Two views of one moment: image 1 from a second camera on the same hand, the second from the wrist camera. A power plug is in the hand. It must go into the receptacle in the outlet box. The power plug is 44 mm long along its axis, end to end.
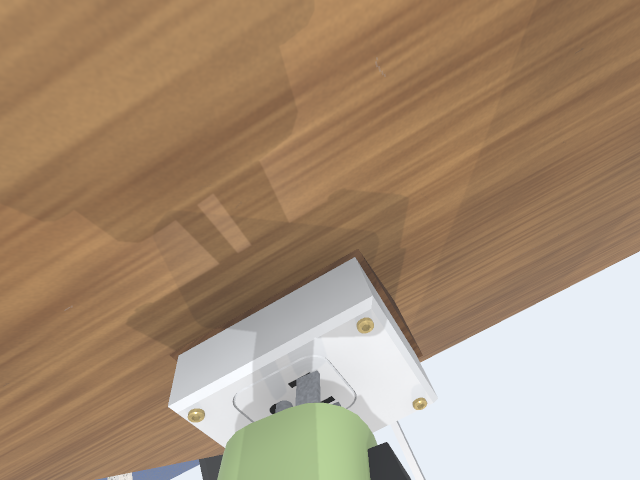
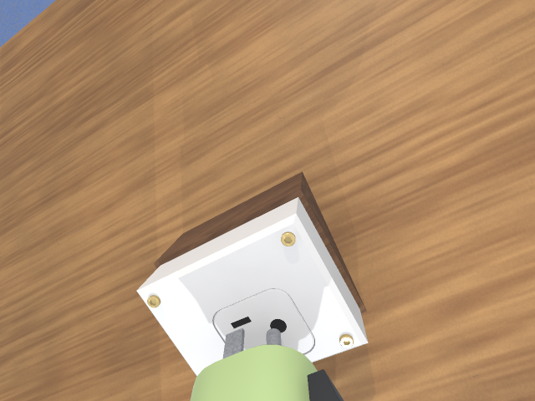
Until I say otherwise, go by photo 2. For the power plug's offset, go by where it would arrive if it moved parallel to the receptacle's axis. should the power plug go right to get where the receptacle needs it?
yes
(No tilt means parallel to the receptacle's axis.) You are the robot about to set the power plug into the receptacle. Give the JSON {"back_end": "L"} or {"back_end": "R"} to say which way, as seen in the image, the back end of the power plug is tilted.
{"back_end": "R"}
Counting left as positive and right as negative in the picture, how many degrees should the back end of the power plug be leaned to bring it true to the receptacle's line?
9.4°
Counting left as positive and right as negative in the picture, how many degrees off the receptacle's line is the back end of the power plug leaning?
-9.4°
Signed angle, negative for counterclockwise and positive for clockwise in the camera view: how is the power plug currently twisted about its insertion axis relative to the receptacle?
2.2°
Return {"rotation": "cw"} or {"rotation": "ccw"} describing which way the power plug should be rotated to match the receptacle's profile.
{"rotation": "ccw"}
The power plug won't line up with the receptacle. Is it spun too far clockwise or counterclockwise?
It's spun 2.2° too far clockwise.
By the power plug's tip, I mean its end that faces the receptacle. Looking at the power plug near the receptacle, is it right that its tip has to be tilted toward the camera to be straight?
No
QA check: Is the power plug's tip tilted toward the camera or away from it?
The tip is tilted 5.1° toward the camera.
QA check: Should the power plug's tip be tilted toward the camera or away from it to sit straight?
The tip should be tilted 5.1° away from the camera.
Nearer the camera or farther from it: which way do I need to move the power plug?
Nearer the camera.
